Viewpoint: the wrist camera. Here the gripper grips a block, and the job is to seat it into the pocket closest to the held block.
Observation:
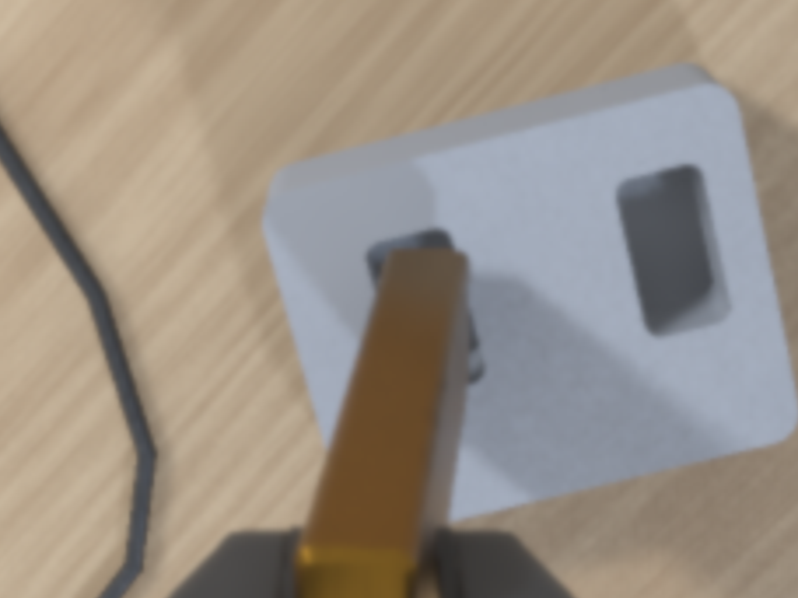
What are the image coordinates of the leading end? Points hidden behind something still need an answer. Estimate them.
x=427, y=324
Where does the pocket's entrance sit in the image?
x=426, y=314
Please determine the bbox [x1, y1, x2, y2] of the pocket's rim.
[362, 224, 488, 401]
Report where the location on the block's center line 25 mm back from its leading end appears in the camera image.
x=408, y=412
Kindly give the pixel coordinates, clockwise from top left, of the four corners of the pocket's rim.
x=362, y=246, x=448, y=224, x=488, y=380, x=404, y=401
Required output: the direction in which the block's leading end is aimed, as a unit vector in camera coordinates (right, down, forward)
[0.10, -0.39, 0.92]
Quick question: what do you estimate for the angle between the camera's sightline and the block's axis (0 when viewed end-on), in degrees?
20.8
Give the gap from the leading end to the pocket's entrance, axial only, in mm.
3.9
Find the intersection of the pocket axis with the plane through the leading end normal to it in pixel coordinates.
x=427, y=324
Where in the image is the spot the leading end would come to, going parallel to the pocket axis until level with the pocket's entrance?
x=426, y=314
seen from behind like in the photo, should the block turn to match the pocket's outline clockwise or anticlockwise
anticlockwise
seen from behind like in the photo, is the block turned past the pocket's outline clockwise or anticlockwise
clockwise
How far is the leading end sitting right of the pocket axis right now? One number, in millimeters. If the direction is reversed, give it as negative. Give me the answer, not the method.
0.1
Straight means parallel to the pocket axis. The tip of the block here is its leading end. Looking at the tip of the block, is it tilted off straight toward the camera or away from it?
Toward
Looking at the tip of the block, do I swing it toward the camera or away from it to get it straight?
Away
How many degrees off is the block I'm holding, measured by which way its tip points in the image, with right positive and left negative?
6.3°
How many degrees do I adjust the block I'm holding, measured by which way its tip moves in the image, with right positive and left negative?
-6.3°
